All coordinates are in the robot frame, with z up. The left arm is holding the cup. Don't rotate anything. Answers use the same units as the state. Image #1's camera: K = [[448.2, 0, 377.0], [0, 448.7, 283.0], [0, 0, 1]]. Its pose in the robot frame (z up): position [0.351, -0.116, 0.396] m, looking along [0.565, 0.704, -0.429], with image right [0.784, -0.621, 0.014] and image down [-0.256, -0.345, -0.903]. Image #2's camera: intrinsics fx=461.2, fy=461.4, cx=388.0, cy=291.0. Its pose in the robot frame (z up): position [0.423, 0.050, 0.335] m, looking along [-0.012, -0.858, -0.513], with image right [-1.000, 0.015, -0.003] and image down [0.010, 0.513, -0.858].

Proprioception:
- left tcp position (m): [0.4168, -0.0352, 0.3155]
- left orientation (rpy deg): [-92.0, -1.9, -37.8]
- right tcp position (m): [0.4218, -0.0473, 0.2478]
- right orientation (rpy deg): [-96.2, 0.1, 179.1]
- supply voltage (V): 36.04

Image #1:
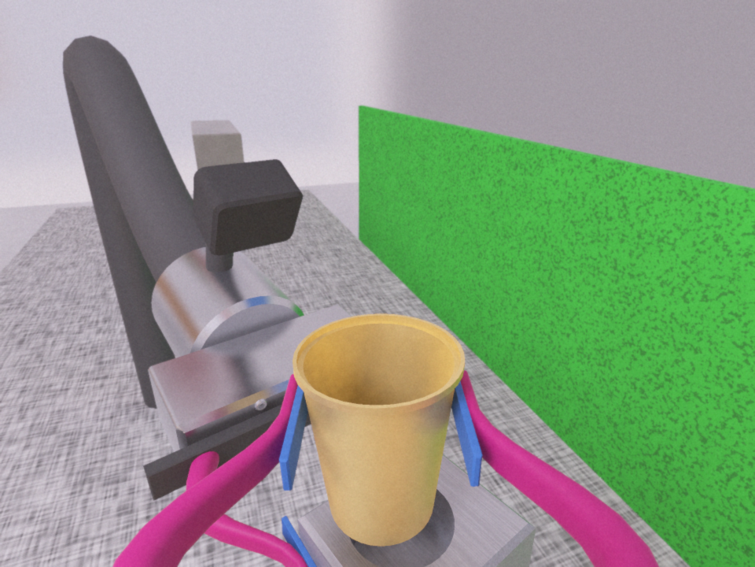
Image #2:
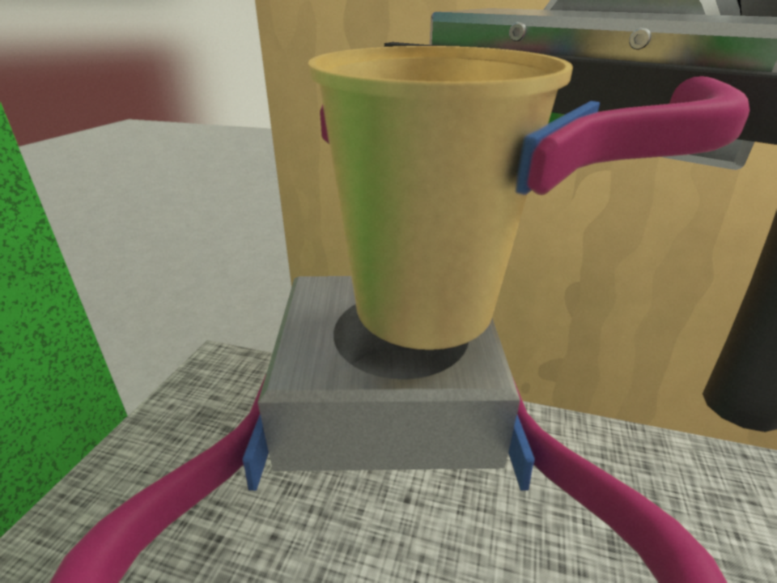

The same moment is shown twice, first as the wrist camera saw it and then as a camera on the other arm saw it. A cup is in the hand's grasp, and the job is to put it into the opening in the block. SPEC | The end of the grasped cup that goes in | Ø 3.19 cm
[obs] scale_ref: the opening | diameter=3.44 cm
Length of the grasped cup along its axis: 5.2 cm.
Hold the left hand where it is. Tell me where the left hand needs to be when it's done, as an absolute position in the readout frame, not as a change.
[0.4168, -0.0352, 0.3155]
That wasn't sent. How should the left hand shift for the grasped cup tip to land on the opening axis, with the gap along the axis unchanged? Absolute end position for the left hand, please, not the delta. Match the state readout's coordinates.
[0.4220, -0.0380, 0.3157]
